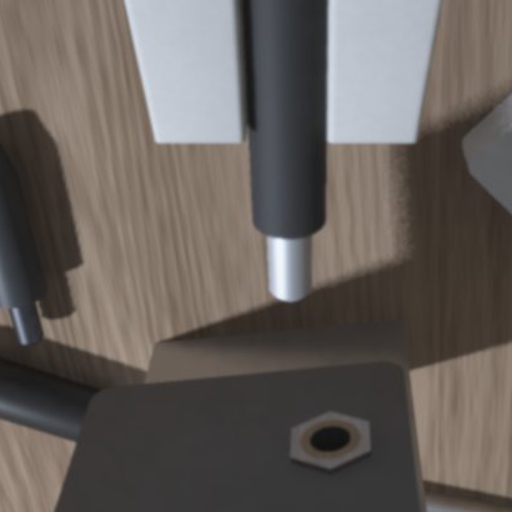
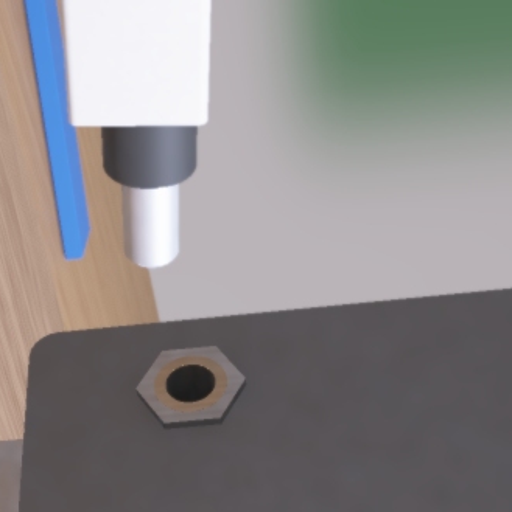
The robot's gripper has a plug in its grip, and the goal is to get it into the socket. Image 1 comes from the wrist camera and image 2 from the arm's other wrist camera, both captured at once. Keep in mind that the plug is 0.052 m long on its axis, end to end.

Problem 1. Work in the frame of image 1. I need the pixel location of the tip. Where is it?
(290, 292)
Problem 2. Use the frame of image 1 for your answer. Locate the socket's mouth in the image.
(330, 439)
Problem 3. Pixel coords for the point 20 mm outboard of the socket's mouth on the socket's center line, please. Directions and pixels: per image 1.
(313, 317)
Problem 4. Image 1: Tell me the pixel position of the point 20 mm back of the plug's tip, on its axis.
(288, 151)
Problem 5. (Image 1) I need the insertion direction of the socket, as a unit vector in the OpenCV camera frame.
[0.12, 0.81, 0.57]
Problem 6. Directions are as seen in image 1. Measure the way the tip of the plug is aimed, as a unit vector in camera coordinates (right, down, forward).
[0.00, 0.75, 0.67]
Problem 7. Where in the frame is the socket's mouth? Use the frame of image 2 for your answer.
(190, 383)
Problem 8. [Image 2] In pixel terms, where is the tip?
(151, 256)
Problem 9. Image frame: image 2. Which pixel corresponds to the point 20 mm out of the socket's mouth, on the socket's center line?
(170, 259)
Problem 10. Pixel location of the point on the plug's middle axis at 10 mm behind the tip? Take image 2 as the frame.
(149, 172)
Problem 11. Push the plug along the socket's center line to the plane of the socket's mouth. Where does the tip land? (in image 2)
(176, 401)
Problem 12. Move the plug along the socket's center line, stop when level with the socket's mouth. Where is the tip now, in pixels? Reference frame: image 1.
(312, 433)
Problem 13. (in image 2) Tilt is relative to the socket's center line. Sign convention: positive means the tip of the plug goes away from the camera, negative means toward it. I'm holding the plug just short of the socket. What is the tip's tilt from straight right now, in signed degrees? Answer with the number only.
-6
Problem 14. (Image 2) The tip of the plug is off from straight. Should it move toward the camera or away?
away
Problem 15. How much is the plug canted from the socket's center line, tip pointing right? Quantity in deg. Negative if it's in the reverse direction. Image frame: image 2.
-7
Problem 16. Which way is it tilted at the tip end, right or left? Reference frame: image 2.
left
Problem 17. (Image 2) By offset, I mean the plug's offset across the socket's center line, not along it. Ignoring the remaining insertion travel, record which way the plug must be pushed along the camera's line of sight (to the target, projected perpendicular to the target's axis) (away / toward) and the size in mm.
Away, 2.4 mm
